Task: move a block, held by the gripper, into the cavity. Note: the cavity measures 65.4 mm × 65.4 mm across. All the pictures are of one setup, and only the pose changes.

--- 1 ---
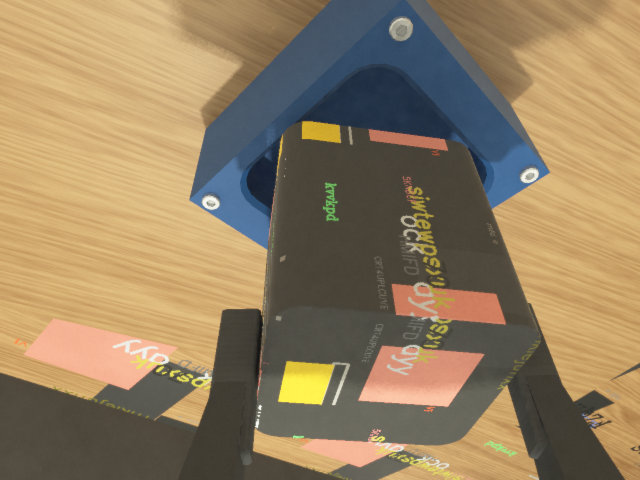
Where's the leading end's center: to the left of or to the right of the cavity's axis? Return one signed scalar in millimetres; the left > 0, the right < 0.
+3.0
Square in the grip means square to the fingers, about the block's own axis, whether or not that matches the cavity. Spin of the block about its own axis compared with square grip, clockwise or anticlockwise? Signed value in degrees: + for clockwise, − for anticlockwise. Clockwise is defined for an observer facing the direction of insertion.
+10.2
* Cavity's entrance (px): (367, 184)
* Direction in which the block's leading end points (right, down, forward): [-0.01, -0.70, 0.71]

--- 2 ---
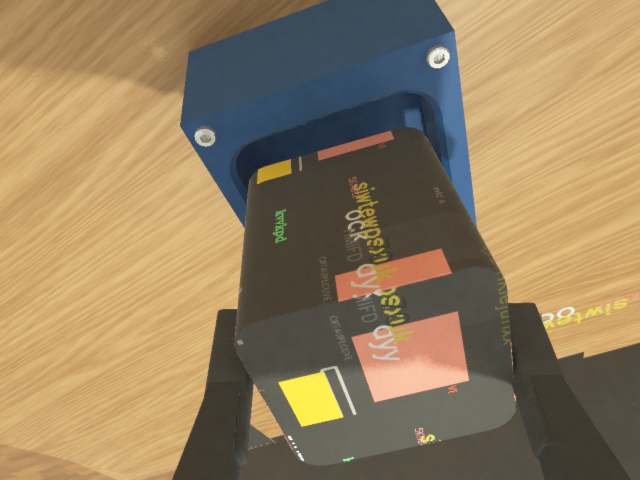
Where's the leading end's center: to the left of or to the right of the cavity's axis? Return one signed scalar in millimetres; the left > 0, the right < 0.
+1.4
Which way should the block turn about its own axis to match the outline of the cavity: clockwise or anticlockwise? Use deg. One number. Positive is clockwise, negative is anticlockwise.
-2.7
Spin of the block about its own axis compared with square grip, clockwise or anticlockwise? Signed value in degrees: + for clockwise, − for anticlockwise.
-14.5
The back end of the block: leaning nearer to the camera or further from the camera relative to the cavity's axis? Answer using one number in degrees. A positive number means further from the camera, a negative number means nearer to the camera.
-11.2
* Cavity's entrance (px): (351, 196)
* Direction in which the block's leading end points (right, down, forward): [-0.07, -0.59, 0.80]

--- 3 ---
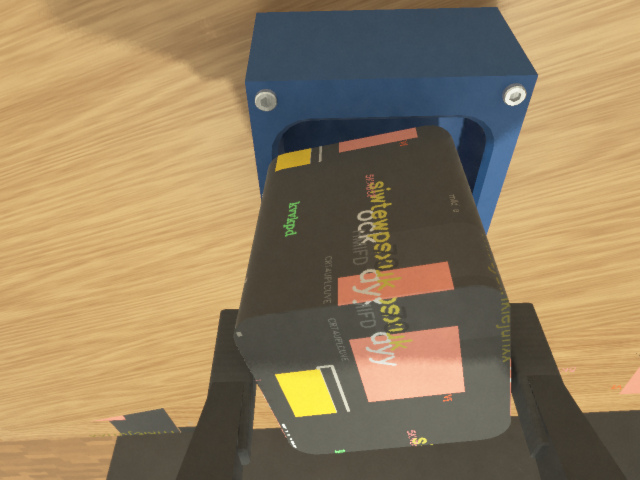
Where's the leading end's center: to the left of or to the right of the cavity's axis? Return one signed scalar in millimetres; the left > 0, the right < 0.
+3.1
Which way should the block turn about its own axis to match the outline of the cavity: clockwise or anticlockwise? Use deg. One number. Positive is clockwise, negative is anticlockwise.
+12.7
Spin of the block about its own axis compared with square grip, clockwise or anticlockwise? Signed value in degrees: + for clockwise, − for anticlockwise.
-12.5
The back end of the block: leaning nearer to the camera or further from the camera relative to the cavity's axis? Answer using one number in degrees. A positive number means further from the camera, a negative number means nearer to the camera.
-7.5
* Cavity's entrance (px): (377, 203)
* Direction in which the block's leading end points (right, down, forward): [0.03, -0.64, 0.77]

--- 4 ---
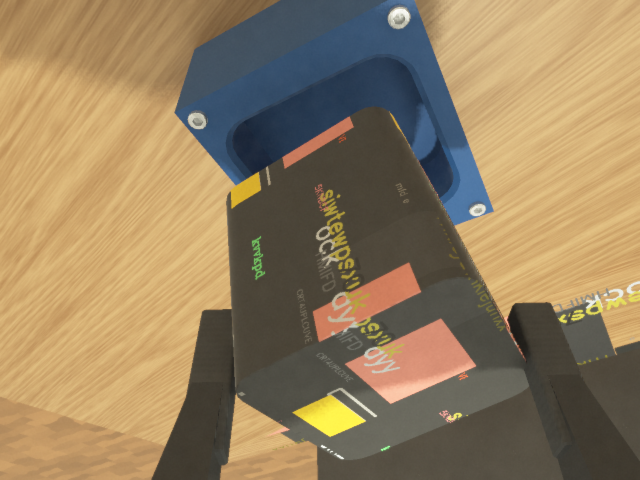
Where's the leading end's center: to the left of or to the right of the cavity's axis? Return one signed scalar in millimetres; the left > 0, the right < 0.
+3.3
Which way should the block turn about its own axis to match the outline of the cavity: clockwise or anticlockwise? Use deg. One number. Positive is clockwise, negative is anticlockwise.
+2.8
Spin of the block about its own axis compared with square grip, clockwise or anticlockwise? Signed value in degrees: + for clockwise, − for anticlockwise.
-29.6
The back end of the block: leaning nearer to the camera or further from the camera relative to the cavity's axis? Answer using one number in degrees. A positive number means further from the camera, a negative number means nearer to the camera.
-1.8
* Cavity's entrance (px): (347, 166)
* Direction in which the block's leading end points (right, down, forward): [-0.16, -0.68, 0.72]

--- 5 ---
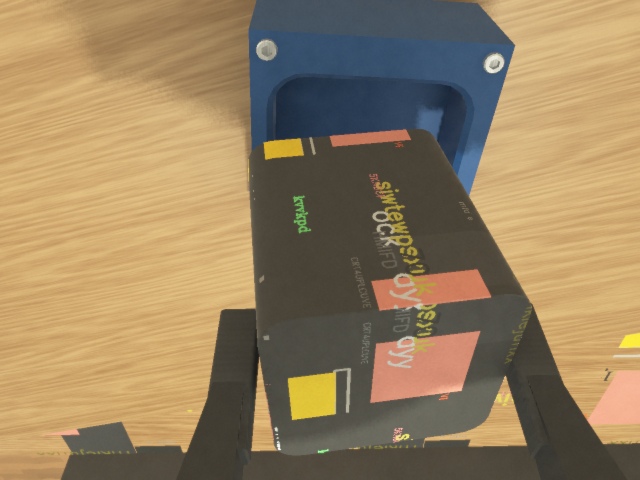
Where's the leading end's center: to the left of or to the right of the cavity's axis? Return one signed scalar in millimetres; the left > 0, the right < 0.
+8.8
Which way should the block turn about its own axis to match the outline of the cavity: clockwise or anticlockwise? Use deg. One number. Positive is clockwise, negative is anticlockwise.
+4.8
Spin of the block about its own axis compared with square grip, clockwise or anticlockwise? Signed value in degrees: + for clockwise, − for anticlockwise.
+0.1
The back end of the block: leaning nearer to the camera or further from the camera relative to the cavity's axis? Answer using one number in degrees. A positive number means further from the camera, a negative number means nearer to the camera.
+3.2
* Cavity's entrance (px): (363, 170)
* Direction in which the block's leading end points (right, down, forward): [-0.13, -0.67, 0.73]

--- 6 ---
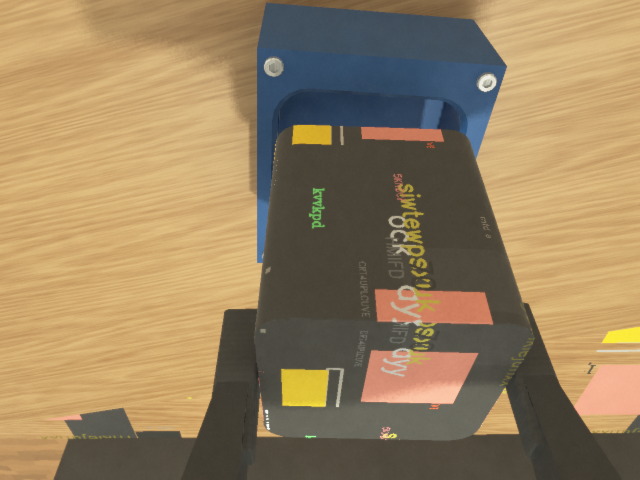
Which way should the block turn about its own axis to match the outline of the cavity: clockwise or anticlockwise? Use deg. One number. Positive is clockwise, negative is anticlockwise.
+2.7
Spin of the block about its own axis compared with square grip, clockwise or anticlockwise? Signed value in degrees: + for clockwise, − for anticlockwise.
+3.0
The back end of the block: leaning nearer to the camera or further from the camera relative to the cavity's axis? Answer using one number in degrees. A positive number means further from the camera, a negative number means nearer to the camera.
+4.8
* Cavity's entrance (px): (362, 178)
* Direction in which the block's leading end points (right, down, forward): [0.01, -0.73, 0.69]

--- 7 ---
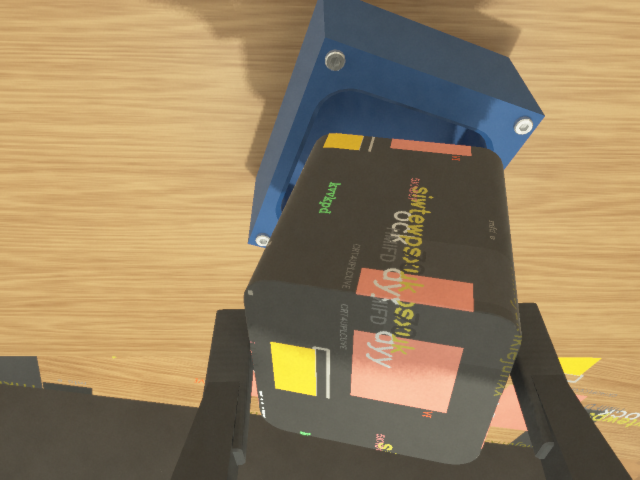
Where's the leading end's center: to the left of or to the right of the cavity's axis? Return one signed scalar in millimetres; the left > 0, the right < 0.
-4.8
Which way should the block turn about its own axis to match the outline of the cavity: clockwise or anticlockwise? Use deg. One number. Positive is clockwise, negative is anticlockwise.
+21.1
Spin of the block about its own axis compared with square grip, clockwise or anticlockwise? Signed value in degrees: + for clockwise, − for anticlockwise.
+0.7
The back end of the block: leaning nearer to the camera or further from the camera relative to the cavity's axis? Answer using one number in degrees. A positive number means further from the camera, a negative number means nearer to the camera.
-8.2
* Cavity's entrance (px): (379, 185)
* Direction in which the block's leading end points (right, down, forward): [0.22, -0.62, 0.75]

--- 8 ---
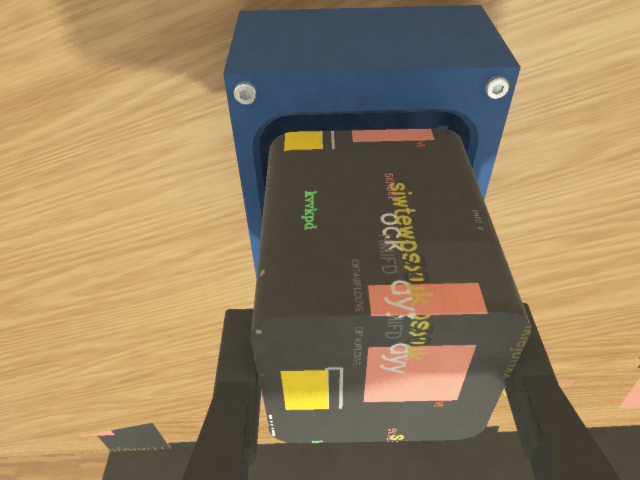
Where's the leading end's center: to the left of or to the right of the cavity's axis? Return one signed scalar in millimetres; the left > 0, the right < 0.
0.0
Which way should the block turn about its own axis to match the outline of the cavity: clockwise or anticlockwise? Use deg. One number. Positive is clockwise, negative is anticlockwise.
0.0
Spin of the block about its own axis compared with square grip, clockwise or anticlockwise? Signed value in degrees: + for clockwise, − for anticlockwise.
0.0
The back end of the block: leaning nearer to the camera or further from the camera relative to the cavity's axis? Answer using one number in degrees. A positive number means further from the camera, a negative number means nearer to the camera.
0.0
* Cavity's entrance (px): (362, 202)
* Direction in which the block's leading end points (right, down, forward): [-0.01, -0.70, 0.71]
